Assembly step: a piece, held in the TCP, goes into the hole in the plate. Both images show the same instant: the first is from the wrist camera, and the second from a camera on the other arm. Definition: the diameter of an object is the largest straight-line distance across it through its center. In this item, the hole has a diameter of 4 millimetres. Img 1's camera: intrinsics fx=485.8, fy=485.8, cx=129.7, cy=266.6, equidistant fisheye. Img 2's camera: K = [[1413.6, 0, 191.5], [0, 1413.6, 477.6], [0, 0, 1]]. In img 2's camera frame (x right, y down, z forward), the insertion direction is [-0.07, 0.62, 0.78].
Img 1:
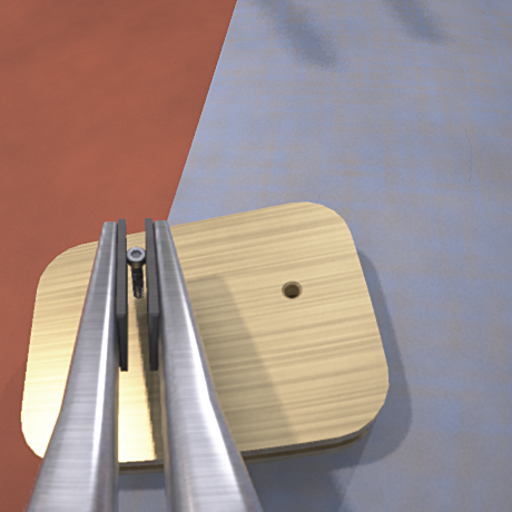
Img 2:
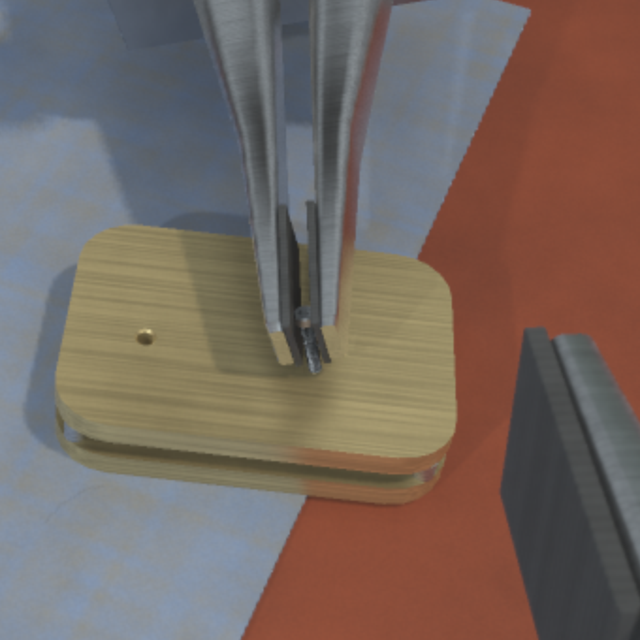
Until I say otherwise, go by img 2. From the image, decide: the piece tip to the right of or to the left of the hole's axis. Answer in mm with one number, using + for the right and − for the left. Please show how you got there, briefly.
Leading end at [315, 368], hole at [145, 337]
Gap along the axis ≈ 1.6 mm
Pushed straight in, it lands at [314, 373]
Its miss has a component of 172.3 px to the right
Scale that way ≈ 4.45 px/mm
Offset = 172.3 / 4.45 = 38.7 mm
Final answer: 38.7

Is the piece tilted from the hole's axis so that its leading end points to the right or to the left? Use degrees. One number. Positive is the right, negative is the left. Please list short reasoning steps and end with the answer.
Leading end at [315, 368]
10 mm back along its center line: [309, 337]
If it were straight, that would be at [321, 337]
The difference has a component of 12.7 px to the left
At about 4.61 px/mm, that's 12.7 / 4.61 = 2.8 mm
Its rear end leans asin(2.8 / 10) = 16° that way, so its leading end points to the right
Final answer: 16

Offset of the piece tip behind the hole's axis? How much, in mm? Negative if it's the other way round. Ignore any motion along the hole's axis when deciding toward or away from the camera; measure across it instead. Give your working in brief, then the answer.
Img 2: leading end at [315, 368], hole at [145, 337]
Img 1: leading end at [138, 294], hole at [292, 290]
Let g be the gap along the axis, d the offset away from img 2's camera, and s the offset to the right in img 2
s ≈ 38.7 mm
In img 2 it looks -4.4 mm out along the axis: 0.7 g + 0.71 d - 0.06 s = -4.4
In img 1 it looks 2.5 mm out along the axis: 0.51 g - 0.86 d - 0.06 s = 2.5
Solving: g = 1.7 mm, d = -4.6 mm
Final answer: -4.6
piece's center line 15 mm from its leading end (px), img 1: [136, 260]
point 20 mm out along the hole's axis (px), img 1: [287, 241]
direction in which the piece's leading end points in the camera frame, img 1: [0.05, 0.58, 0.82]
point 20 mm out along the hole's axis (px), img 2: [149, 271]
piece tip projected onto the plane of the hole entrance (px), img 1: [140, 297]
